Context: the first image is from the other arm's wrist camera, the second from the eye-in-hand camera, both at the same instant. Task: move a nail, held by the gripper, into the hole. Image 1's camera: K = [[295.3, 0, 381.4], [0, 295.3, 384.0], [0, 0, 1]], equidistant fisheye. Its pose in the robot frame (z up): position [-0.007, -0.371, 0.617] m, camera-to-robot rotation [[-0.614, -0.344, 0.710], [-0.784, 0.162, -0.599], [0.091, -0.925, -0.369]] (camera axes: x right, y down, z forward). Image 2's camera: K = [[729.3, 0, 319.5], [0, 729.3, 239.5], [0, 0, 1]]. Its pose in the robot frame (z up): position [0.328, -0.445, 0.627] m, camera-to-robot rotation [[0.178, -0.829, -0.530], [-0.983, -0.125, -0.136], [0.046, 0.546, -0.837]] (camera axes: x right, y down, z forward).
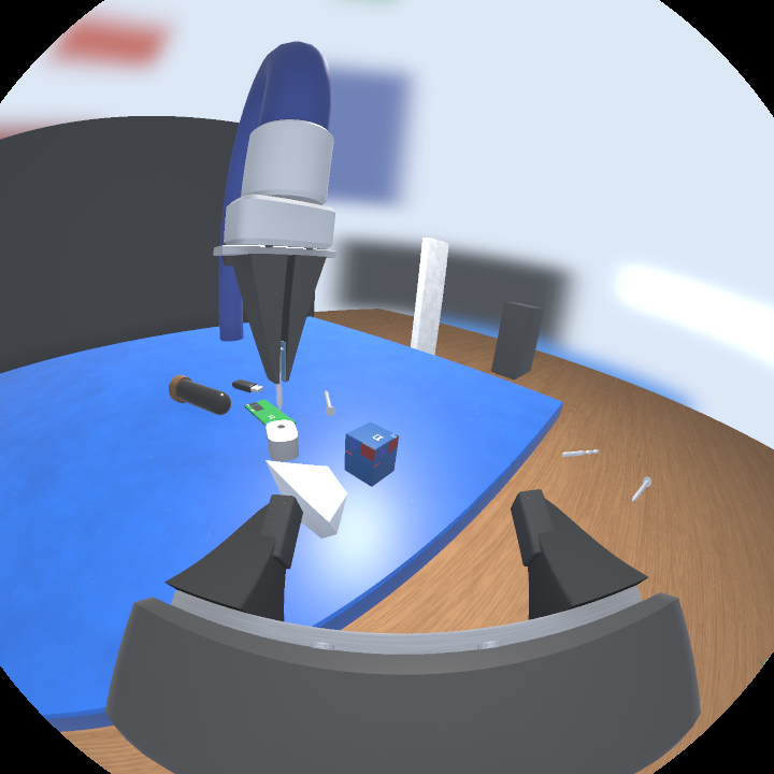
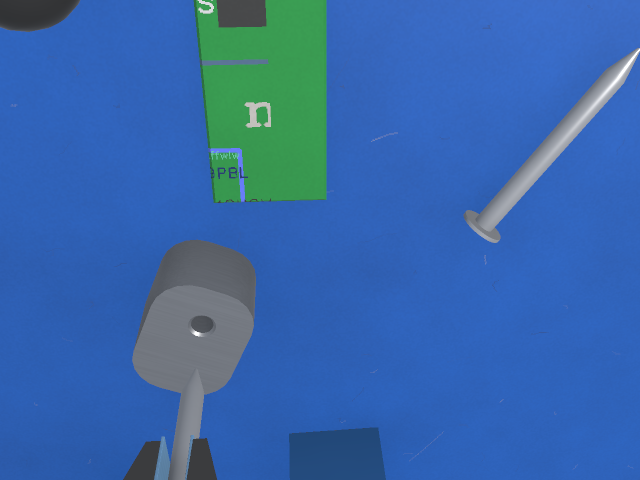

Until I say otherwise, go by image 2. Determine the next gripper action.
It's lined up and straight, so push it straight in.
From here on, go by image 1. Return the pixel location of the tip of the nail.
[280, 410]
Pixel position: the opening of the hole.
[281, 426]
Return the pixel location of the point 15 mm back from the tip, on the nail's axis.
[279, 394]
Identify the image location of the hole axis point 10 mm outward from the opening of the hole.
[280, 416]
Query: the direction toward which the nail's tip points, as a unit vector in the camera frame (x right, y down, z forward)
[-0.09, 0.92, 0.37]
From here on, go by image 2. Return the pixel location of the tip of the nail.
[196, 369]
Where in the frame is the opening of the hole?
[201, 326]
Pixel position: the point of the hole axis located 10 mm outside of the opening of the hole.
[198, 353]
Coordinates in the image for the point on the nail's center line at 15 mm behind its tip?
[189, 418]
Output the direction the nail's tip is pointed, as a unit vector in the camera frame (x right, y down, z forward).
[-0.05, -0.55, 0.84]
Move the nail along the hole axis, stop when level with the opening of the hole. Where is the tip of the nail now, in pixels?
[202, 326]
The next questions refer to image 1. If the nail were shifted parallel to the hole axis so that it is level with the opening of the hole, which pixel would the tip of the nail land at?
[281, 426]
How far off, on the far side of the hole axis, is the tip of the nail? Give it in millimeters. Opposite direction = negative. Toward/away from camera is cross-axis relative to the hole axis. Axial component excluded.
-0.1
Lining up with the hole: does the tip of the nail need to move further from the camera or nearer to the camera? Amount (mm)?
0.1 mm further
